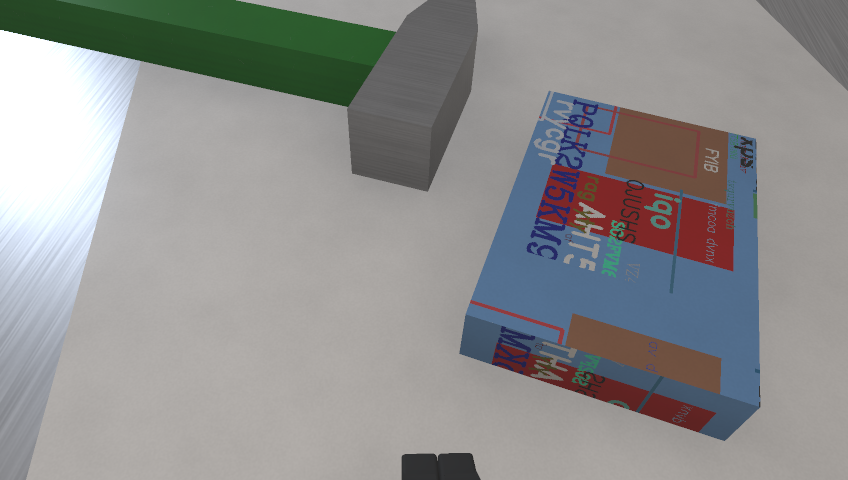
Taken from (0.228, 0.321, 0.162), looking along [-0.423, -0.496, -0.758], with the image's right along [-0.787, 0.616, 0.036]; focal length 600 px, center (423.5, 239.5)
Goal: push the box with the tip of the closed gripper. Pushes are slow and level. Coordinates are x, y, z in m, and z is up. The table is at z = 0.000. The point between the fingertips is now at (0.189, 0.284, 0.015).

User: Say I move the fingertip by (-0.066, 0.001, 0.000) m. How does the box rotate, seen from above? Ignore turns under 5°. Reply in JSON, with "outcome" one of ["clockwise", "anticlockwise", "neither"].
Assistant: {"outcome": "anticlockwise"}
